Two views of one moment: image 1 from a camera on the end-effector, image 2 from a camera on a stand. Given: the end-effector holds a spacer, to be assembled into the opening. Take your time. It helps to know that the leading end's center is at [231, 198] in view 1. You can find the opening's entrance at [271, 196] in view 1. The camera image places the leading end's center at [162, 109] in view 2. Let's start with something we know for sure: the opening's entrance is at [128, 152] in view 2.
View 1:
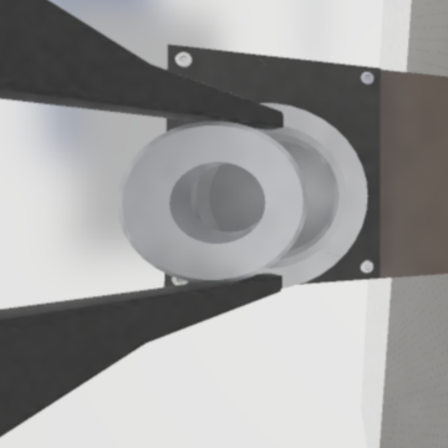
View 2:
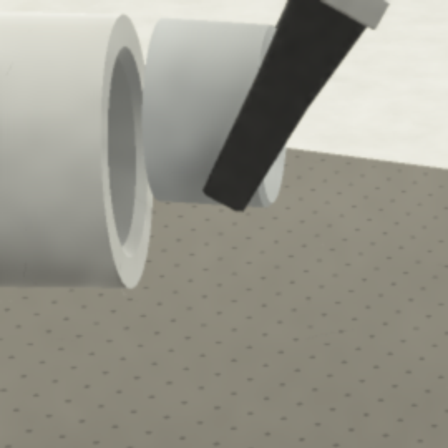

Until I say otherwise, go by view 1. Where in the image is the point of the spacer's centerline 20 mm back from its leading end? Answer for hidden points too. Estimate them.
[220, 202]
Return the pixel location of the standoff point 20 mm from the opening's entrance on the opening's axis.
[265, 196]
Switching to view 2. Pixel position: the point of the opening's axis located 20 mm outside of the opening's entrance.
[233, 154]
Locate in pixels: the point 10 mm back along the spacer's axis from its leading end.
[214, 113]
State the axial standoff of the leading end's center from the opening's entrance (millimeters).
7 mm
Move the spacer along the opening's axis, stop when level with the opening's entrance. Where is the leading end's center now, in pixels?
[124, 109]
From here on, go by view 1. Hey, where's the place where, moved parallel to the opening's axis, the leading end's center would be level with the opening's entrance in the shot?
[235, 198]
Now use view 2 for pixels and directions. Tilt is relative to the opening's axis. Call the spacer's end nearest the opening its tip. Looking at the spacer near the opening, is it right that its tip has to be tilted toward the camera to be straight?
Yes
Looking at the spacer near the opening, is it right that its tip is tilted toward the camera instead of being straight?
No
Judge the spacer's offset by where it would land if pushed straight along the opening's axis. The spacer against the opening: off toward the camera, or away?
toward the camera
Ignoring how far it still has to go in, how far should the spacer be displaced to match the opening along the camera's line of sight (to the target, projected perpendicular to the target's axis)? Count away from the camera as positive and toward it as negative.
+3 mm
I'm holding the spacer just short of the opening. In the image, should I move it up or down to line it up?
down
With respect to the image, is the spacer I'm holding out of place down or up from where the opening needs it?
up
